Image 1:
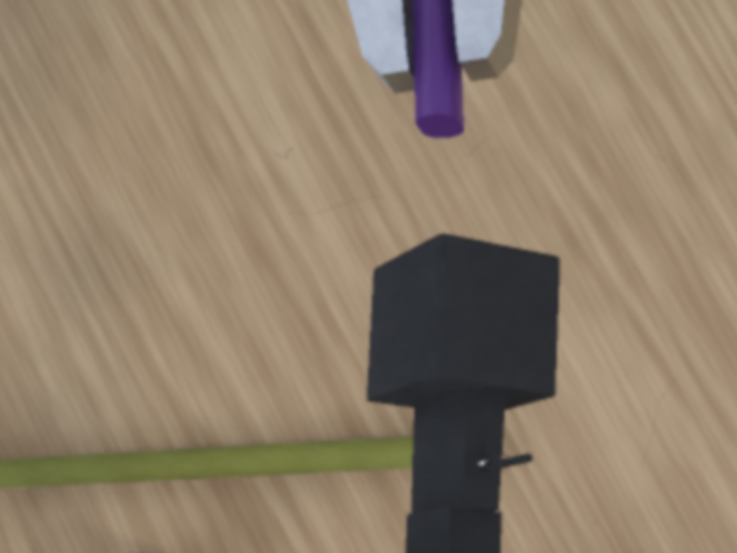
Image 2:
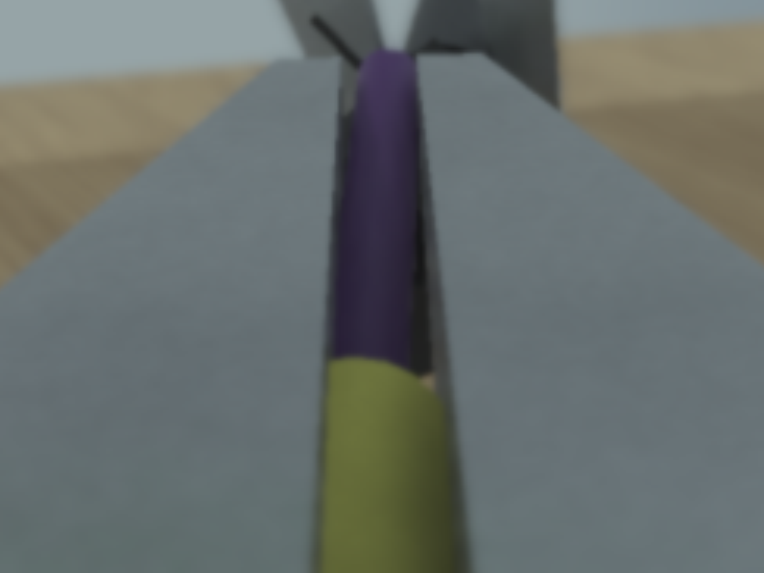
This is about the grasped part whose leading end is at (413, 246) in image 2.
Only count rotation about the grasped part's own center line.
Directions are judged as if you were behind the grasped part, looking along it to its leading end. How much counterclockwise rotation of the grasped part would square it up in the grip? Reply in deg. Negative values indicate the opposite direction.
28

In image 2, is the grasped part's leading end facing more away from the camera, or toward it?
Toward

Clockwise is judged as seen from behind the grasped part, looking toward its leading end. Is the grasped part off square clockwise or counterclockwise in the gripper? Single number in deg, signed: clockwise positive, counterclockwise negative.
28
